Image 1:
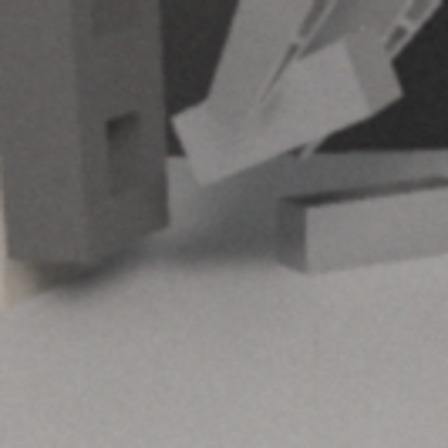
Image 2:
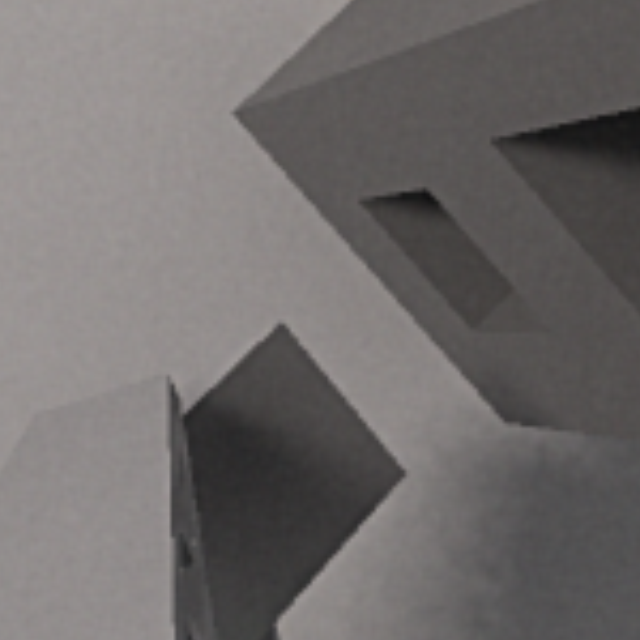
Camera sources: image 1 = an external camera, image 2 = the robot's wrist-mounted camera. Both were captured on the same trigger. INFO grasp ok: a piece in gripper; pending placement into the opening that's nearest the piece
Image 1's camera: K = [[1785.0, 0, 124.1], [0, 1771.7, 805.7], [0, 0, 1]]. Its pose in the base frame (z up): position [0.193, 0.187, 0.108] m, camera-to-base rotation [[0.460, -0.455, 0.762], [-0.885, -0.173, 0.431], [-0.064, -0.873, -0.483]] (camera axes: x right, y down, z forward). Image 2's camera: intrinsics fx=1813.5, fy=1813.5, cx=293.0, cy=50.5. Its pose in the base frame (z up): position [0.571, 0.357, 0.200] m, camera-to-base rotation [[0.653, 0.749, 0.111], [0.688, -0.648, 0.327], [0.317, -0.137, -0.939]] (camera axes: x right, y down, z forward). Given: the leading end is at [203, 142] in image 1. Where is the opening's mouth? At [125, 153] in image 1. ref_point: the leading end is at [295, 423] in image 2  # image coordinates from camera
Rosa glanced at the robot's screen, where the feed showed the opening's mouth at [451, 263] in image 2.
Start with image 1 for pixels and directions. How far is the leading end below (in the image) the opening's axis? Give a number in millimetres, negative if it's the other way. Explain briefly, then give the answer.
Leading end at [203, 142], opening at [125, 153]
Gap along the axis ≈ 22.7 mm
Pushed straight in, it lands at [122, 141]
Its miss has a component of 11.3 px toward the top of the picture
Scale that way ≈ 4.16 px/mm
Offset = 11.3 / 4.16 = 2.7 mm
Answer: -2.7
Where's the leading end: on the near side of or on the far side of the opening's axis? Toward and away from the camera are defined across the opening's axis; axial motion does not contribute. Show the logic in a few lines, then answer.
Image 1: leading end at [203, 142], opening at [125, 153]
Image 2: leading end at [295, 423], opening at [451, 263]
Let g be the gap along the axis, d the offset away from image 1's camera, and s the offset downward in image 1
s ≈ -2.7 mm
In image 1 it looks 19.4 mm out along the axis: 0.89 g + 0.46 d = 19.4
In image 2 it looks -0.2 mm across the axis (right is positive): 0.91 d - 0.42 s = -0.2
Solving: g = 22.6 mm, d = -1.5 mm
Answer: Near side
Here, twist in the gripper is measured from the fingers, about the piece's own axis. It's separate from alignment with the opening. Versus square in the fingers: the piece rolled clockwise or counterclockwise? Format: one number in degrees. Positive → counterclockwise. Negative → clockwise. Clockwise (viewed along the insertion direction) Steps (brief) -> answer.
Across its leading end, its midline runs from [189, 108] to [217, 176]
Square in the fingers, that would run from [198, 108] to [207, 177]
So it's rolled about 28° counterclockwise
Answer: 28
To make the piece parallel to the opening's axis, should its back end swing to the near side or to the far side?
Far side
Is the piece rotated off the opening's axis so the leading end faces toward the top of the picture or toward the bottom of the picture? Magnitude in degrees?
20 degrees down
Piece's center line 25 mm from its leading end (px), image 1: [284, 107]
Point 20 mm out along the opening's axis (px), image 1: [195, 154]
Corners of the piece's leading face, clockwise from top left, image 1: [171, 118], [206, 99], [234, 166], [200, 187]
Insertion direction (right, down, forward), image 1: [-0.89, -0.17, 0.43]
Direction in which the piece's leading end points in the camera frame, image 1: [-0.75, 0.10, 0.65]
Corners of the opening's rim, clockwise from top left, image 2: [357, 200], [427, 188], [553, 333], [473, 331]
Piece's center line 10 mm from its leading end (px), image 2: [229, 491]
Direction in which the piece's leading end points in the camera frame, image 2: [0.59, -0.48, 0.65]
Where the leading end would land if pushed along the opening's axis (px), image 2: [456, 255]
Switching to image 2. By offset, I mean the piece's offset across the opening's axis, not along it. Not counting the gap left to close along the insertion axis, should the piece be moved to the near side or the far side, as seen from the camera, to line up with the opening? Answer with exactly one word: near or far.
far
